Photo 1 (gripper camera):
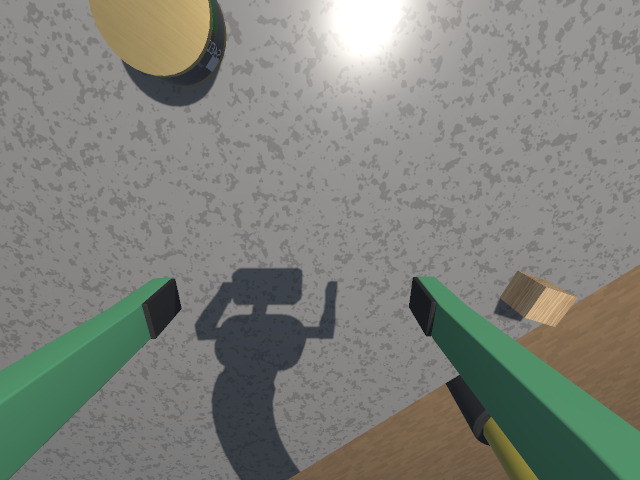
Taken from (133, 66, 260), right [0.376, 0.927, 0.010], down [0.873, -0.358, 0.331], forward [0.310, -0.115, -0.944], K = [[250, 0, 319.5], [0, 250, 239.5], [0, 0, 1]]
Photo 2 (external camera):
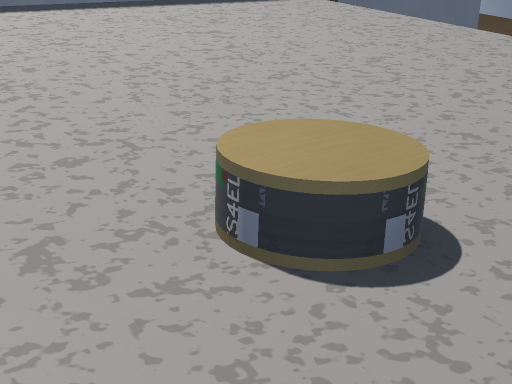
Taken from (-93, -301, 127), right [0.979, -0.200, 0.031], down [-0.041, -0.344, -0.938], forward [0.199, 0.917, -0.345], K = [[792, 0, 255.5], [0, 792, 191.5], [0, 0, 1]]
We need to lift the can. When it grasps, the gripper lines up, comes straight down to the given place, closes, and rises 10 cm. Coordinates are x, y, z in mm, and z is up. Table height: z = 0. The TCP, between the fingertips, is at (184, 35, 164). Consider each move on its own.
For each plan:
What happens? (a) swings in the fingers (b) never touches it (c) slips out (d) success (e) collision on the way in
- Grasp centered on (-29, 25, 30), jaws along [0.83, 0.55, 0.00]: c
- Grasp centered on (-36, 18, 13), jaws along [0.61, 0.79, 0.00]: c
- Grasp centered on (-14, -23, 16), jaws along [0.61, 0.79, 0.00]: e
